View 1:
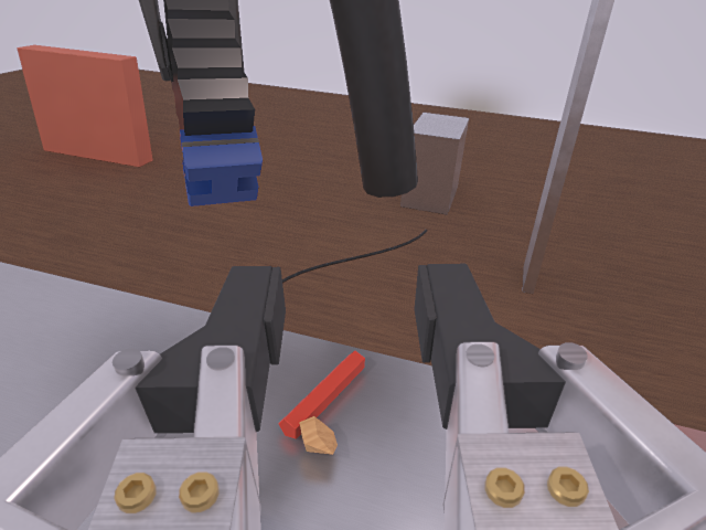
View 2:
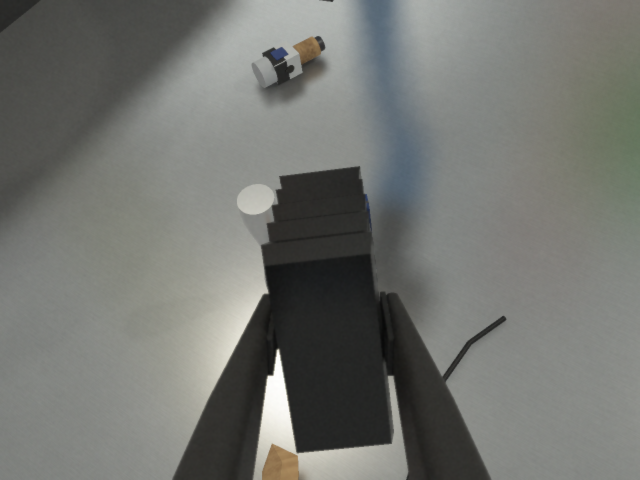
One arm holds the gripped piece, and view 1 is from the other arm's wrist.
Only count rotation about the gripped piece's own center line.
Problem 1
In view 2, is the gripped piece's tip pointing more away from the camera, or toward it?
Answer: away

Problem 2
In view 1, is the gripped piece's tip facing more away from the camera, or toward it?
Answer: toward

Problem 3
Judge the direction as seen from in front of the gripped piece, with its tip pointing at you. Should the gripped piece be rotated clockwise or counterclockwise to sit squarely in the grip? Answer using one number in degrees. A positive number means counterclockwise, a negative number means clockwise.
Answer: 6.9
